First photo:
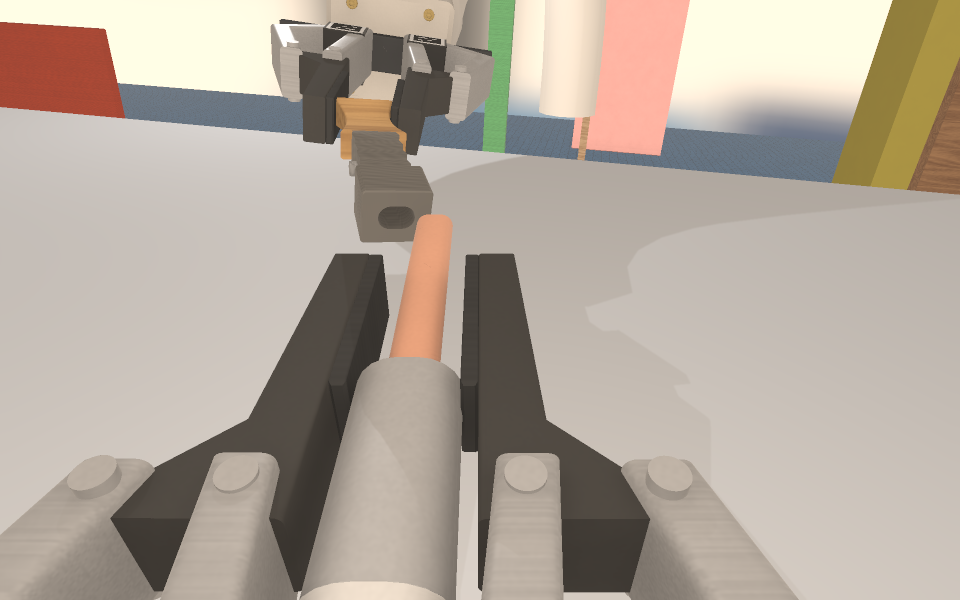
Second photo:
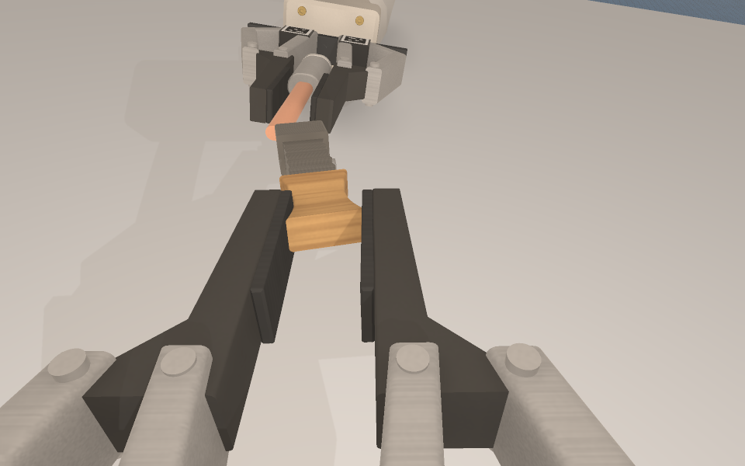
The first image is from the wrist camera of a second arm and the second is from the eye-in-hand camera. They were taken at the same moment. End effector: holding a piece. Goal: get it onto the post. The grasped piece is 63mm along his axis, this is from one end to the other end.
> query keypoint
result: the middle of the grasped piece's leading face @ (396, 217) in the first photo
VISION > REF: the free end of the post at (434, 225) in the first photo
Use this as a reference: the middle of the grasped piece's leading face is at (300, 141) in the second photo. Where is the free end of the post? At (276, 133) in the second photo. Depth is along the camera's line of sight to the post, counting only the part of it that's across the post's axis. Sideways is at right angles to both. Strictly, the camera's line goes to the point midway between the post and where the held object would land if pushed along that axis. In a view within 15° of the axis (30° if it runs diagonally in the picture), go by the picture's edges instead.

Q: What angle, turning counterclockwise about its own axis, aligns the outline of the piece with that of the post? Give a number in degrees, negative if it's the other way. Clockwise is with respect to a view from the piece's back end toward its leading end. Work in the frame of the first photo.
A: -9

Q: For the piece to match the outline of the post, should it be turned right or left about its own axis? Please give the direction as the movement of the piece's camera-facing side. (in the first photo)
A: Left

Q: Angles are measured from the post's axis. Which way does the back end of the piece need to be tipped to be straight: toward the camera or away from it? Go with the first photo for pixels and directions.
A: The back end needs to be tipped away from the camera.

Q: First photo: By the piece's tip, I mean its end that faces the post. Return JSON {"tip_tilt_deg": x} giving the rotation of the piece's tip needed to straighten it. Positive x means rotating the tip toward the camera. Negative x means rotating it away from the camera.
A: {"tip_tilt_deg": 2}

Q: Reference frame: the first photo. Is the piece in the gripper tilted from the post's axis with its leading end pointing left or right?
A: Right

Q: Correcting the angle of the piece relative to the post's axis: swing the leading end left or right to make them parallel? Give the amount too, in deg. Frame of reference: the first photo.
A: Left, 17°
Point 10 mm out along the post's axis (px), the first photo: (437, 206)
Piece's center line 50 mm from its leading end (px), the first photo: (368, 129)
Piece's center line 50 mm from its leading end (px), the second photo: (320, 205)
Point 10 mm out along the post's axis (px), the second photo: (269, 145)
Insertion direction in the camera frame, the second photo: [0.05, -0.56, 0.82]
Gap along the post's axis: 3.6 mm
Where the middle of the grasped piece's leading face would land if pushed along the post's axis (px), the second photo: (302, 137)
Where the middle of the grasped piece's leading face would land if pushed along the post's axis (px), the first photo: (394, 224)

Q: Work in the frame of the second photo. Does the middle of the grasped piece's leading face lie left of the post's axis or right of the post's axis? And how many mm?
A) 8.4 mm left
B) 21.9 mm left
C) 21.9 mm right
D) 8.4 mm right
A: D

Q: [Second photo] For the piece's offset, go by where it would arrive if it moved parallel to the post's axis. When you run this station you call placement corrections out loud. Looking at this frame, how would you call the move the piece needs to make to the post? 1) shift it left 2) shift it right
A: 1
